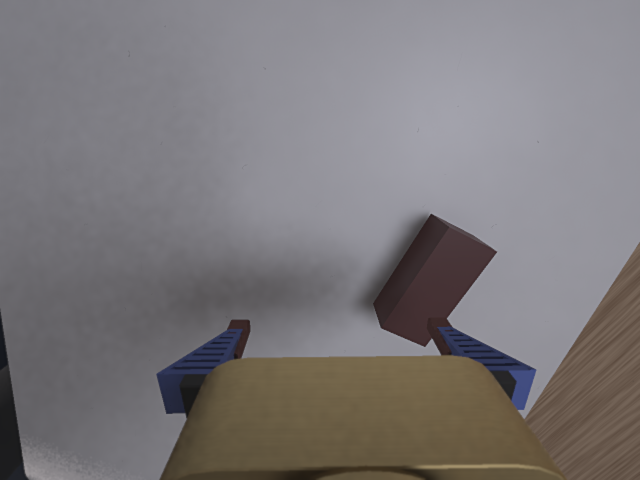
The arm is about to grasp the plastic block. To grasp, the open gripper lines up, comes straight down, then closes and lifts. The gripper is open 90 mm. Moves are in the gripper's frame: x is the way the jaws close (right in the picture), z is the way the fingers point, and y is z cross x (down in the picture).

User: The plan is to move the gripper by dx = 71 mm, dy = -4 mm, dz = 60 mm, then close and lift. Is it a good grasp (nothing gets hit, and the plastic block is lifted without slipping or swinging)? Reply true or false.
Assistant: true

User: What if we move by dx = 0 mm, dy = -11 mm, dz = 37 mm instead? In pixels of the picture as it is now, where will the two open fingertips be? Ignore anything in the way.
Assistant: (261, 272) and (408, 271)

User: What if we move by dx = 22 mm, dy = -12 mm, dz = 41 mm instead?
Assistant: (298, 267) and (441, 266)
